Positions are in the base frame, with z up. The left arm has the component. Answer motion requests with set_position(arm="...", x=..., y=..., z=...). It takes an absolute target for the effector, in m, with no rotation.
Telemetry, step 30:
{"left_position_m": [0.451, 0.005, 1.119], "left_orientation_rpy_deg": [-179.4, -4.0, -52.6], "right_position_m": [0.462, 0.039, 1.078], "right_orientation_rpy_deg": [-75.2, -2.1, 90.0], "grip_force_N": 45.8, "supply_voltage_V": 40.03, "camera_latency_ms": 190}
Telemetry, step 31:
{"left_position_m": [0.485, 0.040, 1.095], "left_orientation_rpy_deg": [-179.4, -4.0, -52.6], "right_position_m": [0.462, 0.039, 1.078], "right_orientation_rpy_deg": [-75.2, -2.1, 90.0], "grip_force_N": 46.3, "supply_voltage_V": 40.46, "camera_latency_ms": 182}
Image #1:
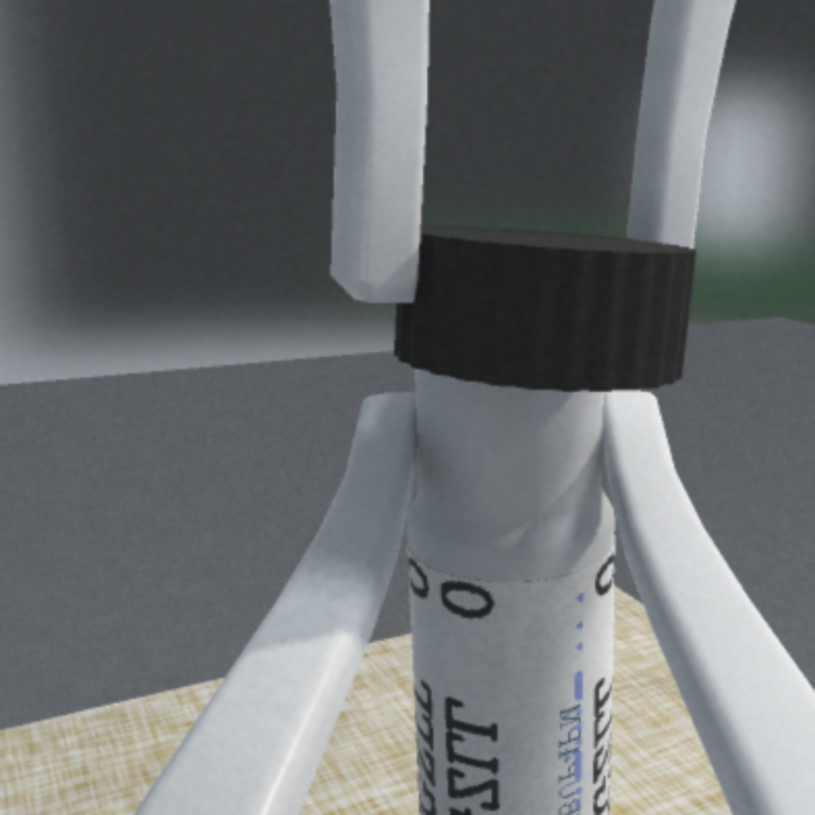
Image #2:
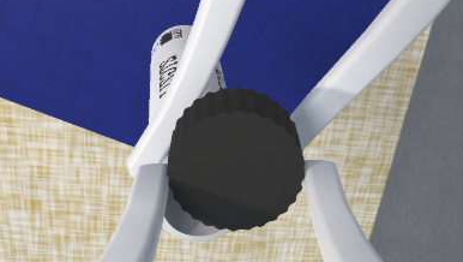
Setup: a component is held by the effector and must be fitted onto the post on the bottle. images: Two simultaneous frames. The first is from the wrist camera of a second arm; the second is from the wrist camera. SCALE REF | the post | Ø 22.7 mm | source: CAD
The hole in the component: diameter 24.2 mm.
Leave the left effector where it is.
set_position(arm="left", x=0.485, y=0.040, z=1.095)

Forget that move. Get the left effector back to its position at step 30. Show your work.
Now at [0.485, 0.040, 1.095]
Move by [-0.034, -0.035, 0.024]
x: 0.485 - 0.034 = 0.451
y: 0.040 - 0.035 = 0.005
z: 1.095 + 0.024 = 1.119
Answer: set_position(arm="left", x=0.451, y=0.005, z=1.119)
